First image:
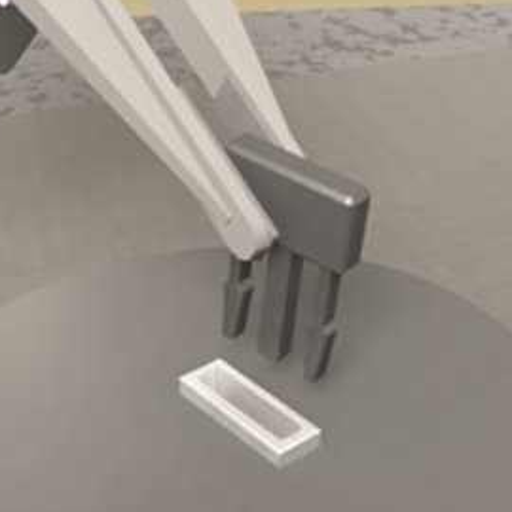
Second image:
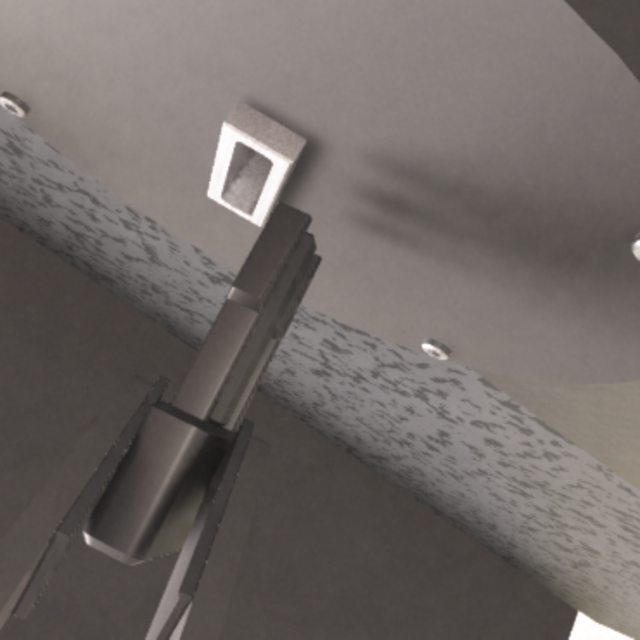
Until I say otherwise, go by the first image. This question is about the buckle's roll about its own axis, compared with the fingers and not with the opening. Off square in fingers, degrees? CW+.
-13°
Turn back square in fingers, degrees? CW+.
+13°
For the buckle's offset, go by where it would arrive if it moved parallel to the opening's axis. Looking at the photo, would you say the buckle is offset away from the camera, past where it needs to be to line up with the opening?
Yes
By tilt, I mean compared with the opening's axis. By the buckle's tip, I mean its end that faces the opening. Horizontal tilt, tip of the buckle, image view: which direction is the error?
Left
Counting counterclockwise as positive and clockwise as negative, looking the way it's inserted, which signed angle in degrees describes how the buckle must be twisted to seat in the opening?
-13°
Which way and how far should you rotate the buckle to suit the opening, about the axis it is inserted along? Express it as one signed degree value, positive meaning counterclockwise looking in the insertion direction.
-13°
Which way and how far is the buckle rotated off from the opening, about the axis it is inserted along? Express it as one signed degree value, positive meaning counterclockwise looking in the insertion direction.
+13°
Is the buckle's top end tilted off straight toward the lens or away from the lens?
Toward the lens, 2 degrees.
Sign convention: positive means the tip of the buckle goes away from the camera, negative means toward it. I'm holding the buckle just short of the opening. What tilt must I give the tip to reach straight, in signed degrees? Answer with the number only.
-2
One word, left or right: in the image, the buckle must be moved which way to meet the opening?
left
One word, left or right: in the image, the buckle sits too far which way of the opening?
right
